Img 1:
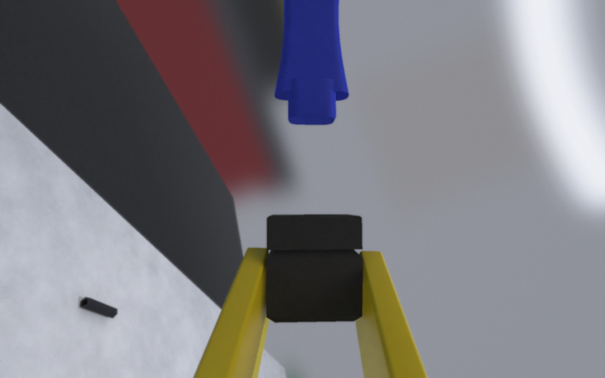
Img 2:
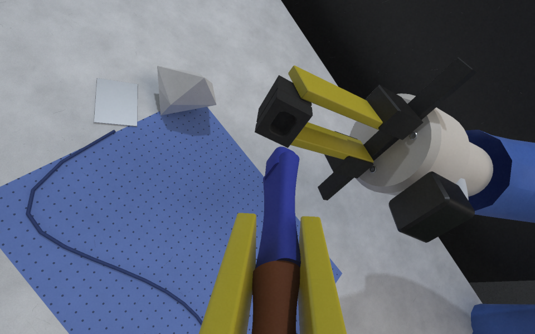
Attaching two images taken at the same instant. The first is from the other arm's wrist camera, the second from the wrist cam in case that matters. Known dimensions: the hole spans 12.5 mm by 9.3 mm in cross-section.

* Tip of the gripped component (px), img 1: (311, 120)
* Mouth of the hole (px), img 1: (312, 215)
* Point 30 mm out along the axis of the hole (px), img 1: (311, 99)
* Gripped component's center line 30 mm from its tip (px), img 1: (311, 8)
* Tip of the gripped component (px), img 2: (281, 158)
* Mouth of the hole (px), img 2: (282, 124)
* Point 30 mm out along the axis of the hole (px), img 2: (280, 168)
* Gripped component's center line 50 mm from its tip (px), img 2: (275, 279)
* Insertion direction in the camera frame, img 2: [0.06, -0.66, 0.75]
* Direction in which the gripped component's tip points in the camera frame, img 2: [0.06, -0.66, 0.75]
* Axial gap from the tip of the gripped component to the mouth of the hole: 24.3 mm
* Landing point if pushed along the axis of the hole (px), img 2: (282, 124)
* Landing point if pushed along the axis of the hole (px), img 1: (312, 215)
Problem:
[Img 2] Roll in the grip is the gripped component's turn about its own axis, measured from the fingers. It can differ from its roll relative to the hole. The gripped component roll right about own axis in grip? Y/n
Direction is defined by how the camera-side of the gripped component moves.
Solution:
Yes
